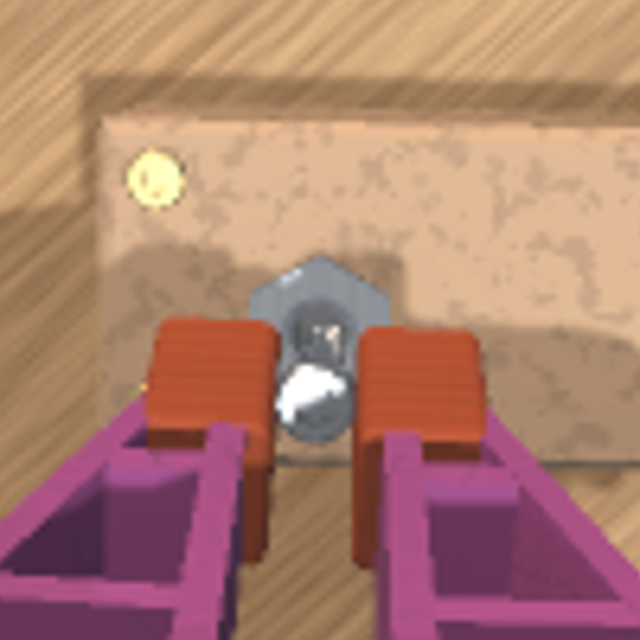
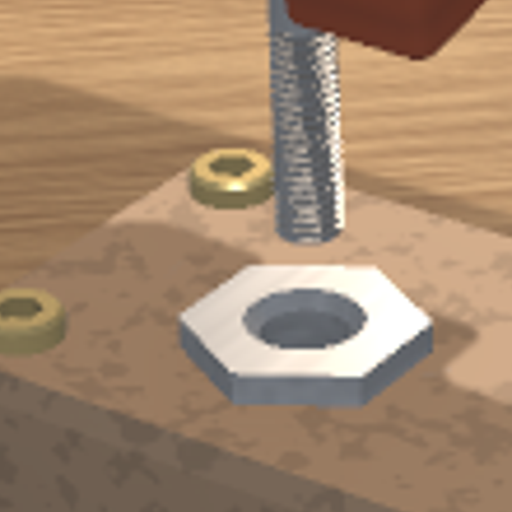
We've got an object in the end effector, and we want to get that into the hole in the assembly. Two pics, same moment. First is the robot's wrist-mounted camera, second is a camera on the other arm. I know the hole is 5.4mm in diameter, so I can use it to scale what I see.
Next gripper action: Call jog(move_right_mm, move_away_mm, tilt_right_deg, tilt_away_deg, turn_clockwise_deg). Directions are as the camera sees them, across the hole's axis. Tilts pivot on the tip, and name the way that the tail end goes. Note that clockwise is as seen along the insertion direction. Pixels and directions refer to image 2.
jog(-0.4, 0.2, 0, 0, 0)
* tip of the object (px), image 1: (322, 347)
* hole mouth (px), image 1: (319, 336)
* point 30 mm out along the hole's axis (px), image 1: (313, 402)
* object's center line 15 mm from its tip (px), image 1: (318, 378)
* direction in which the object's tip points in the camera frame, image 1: [0.02, -0.05, 1.00]
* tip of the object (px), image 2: (309, 230)
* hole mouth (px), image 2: (304, 318)
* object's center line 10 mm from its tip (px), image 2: (304, 71)
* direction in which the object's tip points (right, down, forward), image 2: [0.01, 0.81, 0.58]
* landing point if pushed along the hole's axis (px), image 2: (311, 320)
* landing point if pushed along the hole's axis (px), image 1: (323, 336)
